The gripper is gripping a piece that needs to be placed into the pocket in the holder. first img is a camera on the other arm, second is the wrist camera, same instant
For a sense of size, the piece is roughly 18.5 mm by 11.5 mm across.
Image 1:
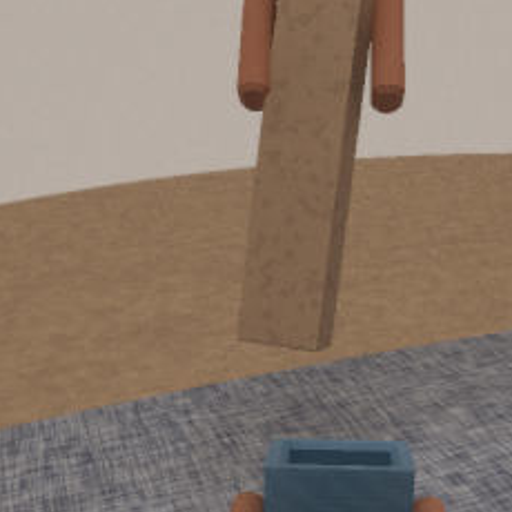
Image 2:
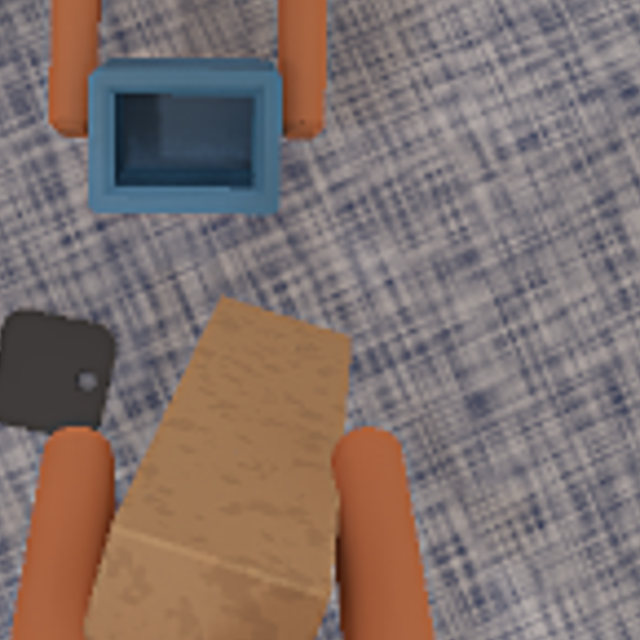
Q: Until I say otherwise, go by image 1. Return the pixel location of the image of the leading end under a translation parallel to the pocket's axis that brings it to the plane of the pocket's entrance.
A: x=284, y=419
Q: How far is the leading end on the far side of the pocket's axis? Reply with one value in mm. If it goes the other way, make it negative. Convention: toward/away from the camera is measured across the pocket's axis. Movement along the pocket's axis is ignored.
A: 27.2
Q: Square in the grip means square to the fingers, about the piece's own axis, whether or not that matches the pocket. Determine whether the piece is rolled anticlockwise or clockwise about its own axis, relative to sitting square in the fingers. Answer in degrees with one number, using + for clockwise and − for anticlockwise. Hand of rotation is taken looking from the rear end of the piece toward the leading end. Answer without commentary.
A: 16.3
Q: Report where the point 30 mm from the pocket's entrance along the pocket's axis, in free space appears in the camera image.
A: x=343, y=298
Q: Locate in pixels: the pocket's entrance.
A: x=339, y=453
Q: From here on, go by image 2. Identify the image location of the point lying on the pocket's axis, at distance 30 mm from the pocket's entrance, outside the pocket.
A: x=178, y=169
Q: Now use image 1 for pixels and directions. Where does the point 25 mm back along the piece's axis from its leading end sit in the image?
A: x=297, y=232
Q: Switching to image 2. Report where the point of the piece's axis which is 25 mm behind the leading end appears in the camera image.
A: x=260, y=406
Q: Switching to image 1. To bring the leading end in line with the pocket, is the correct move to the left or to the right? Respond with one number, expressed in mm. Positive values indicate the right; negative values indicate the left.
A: 11.8
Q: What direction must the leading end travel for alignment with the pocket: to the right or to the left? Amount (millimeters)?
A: 11.8 mm right
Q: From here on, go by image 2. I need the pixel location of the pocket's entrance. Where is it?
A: x=184, y=142
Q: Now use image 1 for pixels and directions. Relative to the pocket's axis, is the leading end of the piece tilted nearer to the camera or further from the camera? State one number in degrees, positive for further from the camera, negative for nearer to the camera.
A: 0.3
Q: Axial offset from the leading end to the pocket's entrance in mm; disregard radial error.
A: 17.6 mm
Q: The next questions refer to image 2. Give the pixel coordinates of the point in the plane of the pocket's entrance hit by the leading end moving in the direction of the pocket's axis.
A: x=270, y=324
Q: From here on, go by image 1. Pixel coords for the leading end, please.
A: x=284, y=343
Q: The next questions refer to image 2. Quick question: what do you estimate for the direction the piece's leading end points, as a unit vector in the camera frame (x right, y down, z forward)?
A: [0.10, -0.26, 0.96]
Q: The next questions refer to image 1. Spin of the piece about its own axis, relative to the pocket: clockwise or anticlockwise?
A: Clockwise
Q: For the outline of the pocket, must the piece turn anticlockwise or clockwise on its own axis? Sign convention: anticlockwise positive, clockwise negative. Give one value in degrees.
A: 15.6
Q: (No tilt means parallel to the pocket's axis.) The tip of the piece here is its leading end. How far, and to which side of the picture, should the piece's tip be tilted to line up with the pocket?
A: 5.8° to the right
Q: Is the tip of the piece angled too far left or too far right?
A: Too far left
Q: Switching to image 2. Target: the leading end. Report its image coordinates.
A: x=274, y=354
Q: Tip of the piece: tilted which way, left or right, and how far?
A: 5.8° to the right
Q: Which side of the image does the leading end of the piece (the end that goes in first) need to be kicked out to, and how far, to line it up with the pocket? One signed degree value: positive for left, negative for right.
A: 5.8°
